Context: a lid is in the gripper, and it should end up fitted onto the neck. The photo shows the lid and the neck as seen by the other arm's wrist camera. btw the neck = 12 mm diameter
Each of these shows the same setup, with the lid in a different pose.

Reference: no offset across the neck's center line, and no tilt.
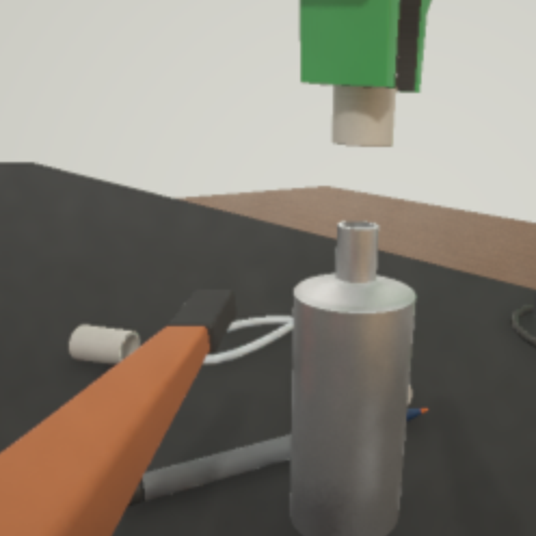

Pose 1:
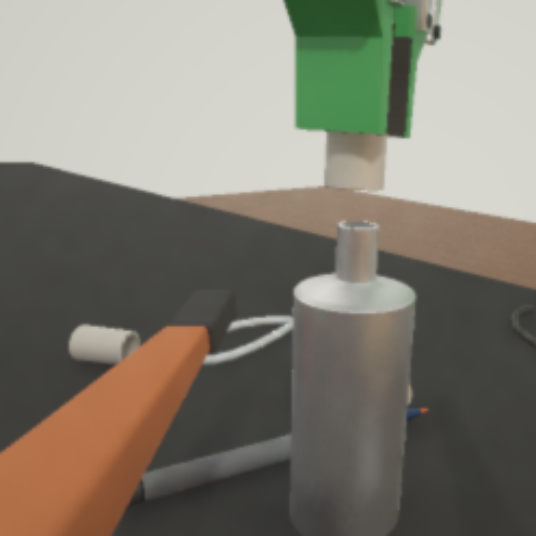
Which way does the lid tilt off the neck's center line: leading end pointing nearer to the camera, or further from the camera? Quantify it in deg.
nearer, 3.5°
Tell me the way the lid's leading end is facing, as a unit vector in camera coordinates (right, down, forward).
[-0.07, 0.98, 0.21]

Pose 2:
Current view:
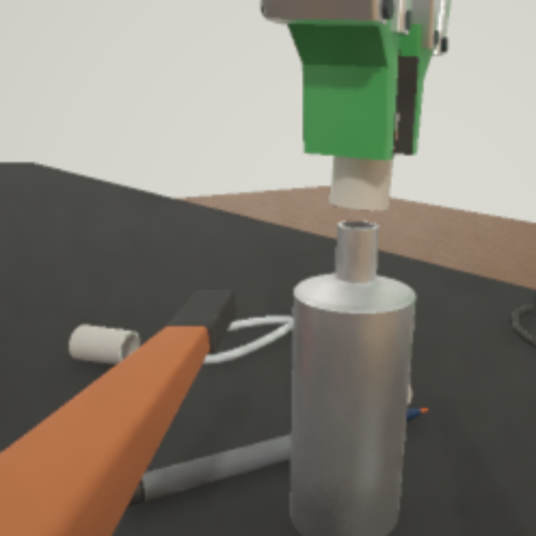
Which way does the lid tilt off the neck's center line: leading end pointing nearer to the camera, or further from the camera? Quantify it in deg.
nearer, 2.0°
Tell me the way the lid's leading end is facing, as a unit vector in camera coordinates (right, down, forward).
[-0.11, 0.97, 0.23]

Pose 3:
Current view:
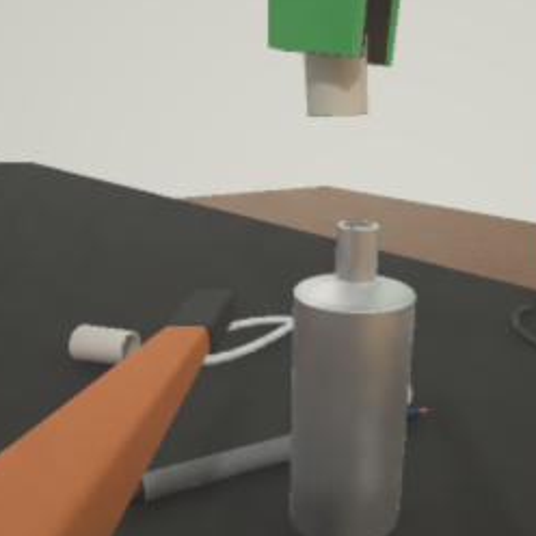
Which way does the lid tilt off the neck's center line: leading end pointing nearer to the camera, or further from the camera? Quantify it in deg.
further, 0.7°
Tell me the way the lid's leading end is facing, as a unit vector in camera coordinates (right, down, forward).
[0.03, 0.96, 0.28]

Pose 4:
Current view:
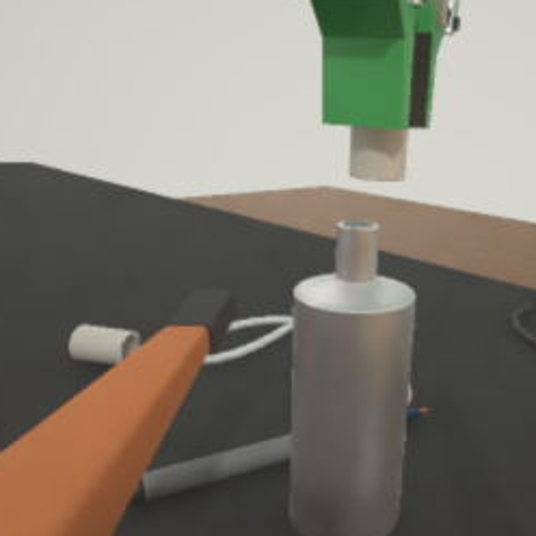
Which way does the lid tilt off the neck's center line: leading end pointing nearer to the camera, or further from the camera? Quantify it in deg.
0.0°
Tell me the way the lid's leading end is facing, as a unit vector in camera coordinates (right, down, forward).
[-0.06, 0.96, 0.26]

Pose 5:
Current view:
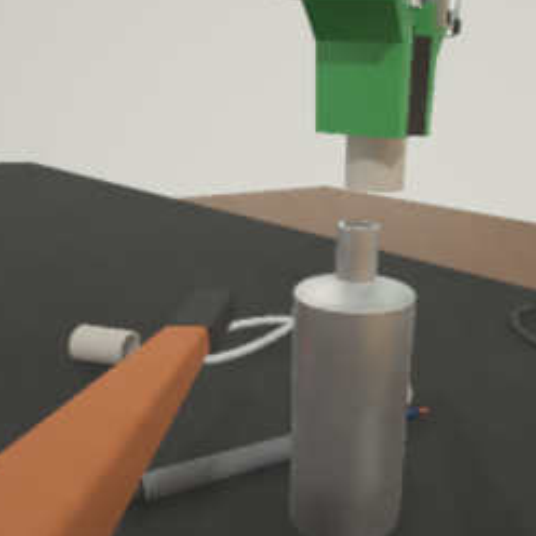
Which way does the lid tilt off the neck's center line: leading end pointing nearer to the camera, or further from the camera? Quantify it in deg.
0.0°
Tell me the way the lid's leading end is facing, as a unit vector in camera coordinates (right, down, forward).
[-0.06, 0.96, 0.26]
